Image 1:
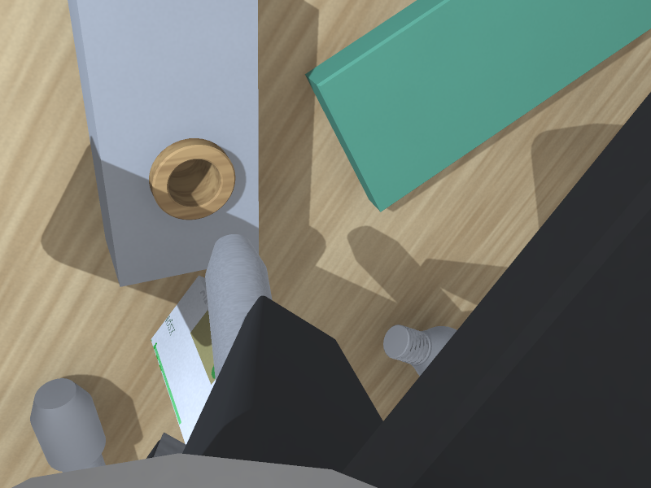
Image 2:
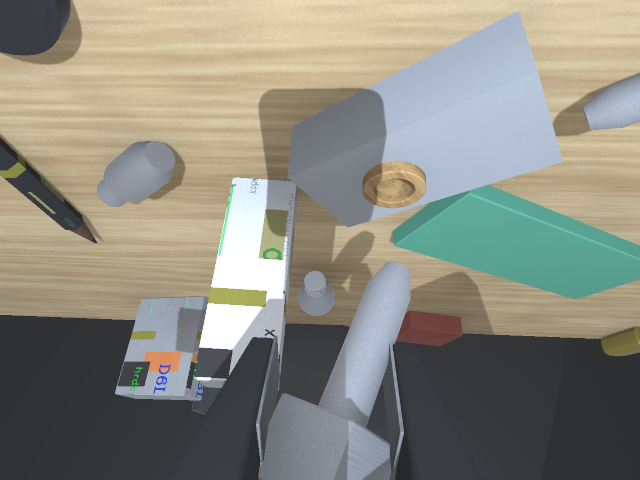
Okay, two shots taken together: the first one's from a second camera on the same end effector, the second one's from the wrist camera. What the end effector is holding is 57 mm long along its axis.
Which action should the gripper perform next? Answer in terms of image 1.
Swing the gripped round peg's tail end 17° right and 12° toward the camera, pivoting on its leading end. Move the gripped round peg 0.7 mm toward the camera. Then push it straight in.
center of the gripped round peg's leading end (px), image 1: (232, 245)
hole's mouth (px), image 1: (195, 184)
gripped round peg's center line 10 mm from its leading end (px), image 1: (238, 288)
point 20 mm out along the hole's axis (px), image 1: (222, 231)
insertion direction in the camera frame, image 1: [-0.41, -0.53, 0.75]
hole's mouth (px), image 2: (394, 191)
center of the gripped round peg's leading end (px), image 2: (397, 268)
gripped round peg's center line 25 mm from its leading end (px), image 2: (364, 357)
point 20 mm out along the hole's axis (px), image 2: (397, 252)
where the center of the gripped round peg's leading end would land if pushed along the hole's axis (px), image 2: (393, 193)
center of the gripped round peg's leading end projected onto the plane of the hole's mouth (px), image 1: (198, 185)
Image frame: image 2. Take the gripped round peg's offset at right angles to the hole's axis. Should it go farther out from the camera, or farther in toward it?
Farther in toward the camera, 0.8 mm.
